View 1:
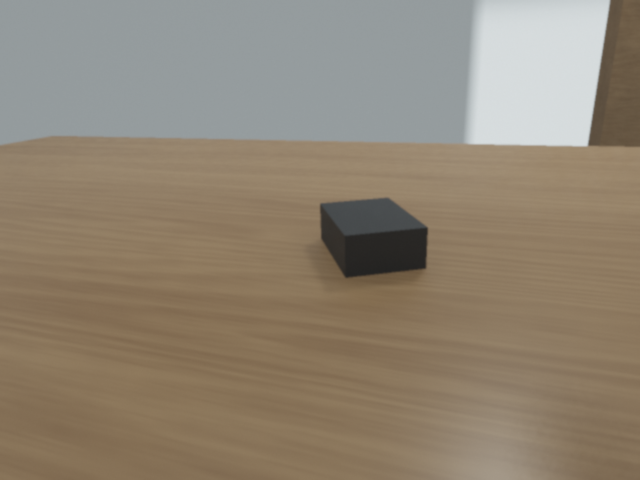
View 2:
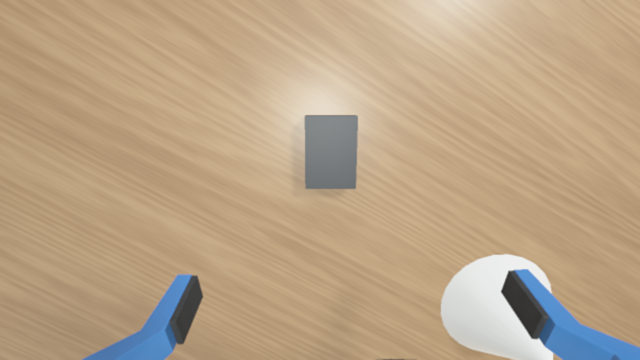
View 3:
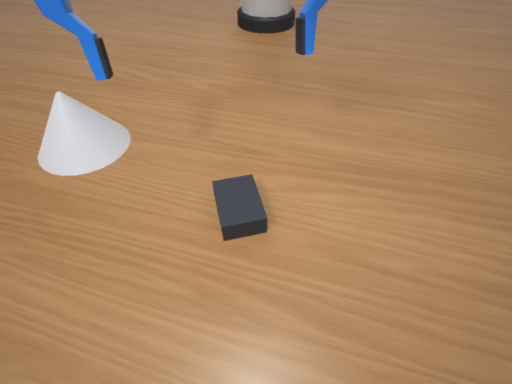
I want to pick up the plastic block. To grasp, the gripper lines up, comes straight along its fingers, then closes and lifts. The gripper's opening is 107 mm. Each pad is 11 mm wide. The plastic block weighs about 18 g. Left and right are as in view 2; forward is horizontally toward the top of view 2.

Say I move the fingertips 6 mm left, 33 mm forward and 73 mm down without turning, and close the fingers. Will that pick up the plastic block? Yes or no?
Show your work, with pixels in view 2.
Open fingertips: (234, 159) and (424, 156)
Their height above the table: 20 mm
Way in: clear.
Between the pads: nothing. They close 3 mm short of it.
Answer: No
